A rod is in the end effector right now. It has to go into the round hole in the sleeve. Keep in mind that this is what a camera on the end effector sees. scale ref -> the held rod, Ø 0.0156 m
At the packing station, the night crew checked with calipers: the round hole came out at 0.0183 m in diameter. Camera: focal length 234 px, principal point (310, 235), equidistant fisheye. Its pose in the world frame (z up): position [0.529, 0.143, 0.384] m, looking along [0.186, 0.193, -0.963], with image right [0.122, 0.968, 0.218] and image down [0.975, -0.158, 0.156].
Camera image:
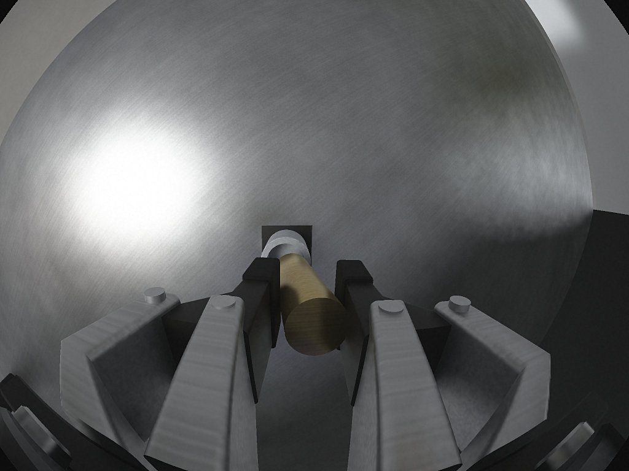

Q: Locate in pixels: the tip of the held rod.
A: (291, 270)
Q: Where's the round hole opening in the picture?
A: (285, 262)
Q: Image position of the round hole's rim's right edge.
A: (304, 262)
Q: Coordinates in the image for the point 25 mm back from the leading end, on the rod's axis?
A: (299, 287)
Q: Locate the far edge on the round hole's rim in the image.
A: (285, 280)
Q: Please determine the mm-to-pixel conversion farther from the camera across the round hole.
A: 2.0
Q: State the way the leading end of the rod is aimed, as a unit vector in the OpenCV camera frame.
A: [-0.19, -0.11, 0.98]
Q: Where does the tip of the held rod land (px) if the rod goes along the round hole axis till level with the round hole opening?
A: (291, 265)
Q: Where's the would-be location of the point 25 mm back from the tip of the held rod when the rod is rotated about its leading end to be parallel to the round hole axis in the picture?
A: (292, 291)
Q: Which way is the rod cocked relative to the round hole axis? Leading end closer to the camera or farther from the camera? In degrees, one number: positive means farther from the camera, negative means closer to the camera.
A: 3
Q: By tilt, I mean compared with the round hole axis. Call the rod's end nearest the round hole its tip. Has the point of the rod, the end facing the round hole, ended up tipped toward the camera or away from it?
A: Away from it
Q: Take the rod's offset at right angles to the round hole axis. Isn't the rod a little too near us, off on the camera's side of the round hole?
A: No
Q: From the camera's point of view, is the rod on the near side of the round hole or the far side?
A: The far side.
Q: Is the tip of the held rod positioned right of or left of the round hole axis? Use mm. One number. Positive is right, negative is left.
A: 2.9
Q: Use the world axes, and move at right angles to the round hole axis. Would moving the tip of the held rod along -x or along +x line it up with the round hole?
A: -x
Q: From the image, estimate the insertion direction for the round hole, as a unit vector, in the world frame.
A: [0.02, 0.13, -0.99]
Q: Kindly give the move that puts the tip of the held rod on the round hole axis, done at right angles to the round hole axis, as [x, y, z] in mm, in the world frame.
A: [-2.2, -2.5, -0.4]
